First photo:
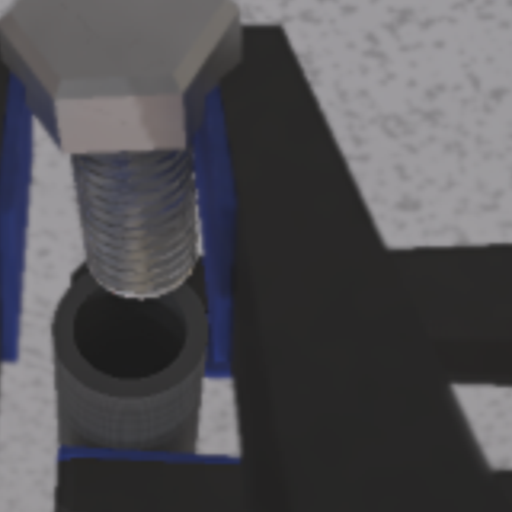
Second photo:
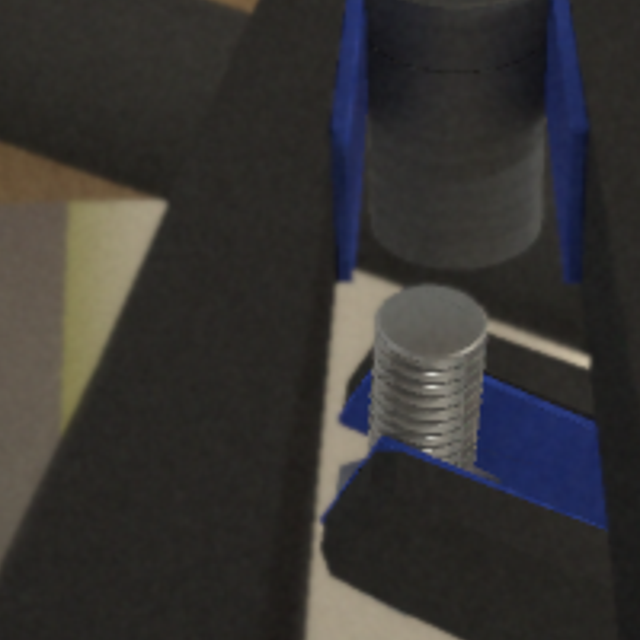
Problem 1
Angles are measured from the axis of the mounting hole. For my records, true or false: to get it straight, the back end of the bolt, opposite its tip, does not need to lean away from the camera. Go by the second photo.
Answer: True

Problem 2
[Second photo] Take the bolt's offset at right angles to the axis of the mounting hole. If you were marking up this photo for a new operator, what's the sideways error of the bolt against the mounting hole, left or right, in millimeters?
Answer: Left, 2.1 mm

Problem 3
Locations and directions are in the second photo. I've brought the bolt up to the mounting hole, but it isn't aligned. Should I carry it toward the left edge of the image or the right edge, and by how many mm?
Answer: The right edge, 2.1 mm

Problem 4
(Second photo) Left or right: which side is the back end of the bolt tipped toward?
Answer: Left

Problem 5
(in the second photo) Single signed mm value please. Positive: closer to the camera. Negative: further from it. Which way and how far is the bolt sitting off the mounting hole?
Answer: 0.9

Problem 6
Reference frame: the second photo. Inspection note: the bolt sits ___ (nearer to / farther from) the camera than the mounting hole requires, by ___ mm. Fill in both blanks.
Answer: Nearer to, 0.9 mm

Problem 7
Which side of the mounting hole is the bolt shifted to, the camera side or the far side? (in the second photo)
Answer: The camera side, 0.9 mm.
